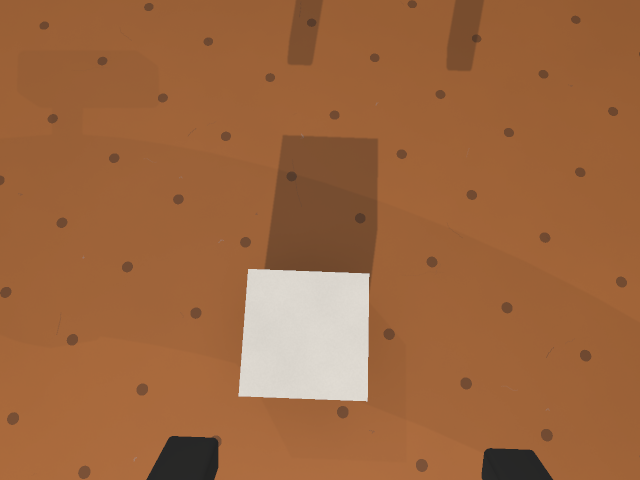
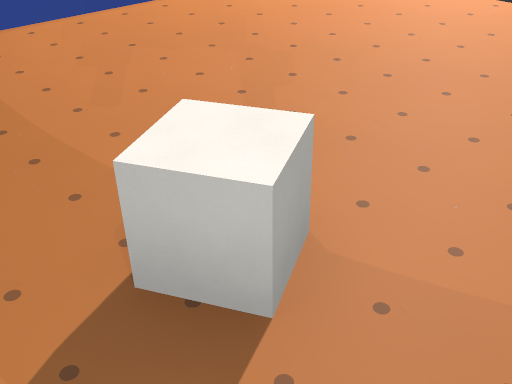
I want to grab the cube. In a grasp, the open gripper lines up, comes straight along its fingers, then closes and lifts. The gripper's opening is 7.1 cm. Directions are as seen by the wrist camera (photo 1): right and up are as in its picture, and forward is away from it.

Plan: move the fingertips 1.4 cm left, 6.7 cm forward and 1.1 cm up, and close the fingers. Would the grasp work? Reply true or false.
false
